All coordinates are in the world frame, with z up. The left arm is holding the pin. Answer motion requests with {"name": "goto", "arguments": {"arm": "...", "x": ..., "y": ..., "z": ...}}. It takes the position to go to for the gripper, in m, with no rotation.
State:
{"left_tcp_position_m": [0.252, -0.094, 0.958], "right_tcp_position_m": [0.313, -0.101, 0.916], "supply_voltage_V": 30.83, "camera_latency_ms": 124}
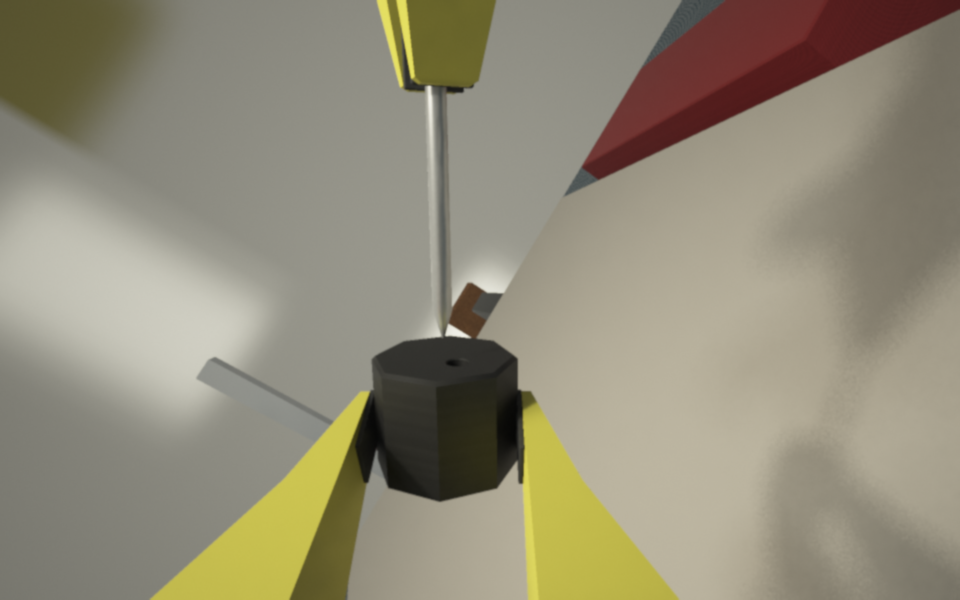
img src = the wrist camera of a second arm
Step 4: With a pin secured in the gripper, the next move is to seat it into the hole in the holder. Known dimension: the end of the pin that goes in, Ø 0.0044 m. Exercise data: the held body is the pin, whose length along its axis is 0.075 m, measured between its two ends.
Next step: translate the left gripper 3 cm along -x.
{"name": "goto", "arguments": {"arm": "left", "x": 0.222, "y": -0.094, "z": 0.958}}
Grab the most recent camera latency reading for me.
124 ms
